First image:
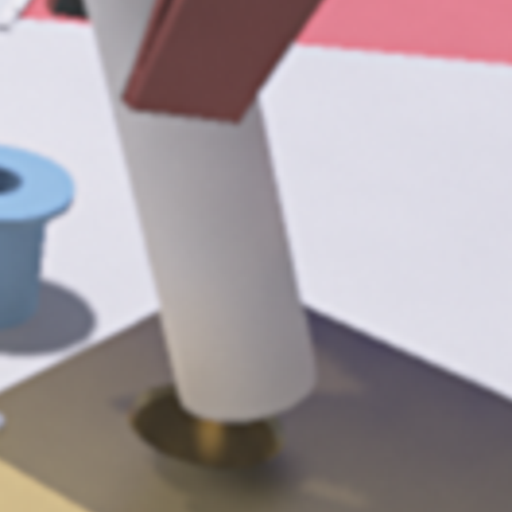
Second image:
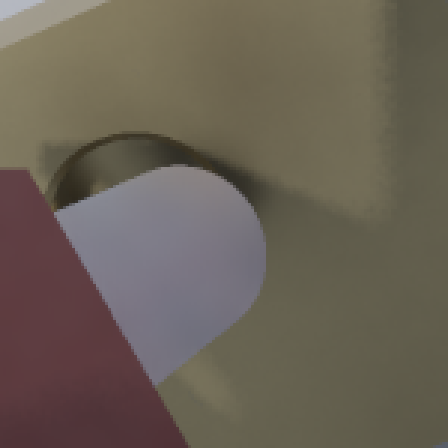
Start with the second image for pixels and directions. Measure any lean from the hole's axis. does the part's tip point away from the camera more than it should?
yes

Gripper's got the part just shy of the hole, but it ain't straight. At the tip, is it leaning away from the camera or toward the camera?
Away

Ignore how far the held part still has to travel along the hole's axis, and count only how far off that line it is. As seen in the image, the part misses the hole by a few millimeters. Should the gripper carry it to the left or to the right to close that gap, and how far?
To the left, 5.5 mm

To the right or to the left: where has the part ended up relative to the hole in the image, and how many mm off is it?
To the right, 5.5 mm

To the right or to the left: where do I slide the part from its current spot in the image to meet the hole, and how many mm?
To the left, 5.5 mm

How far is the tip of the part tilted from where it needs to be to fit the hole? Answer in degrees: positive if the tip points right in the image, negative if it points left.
+18.0°
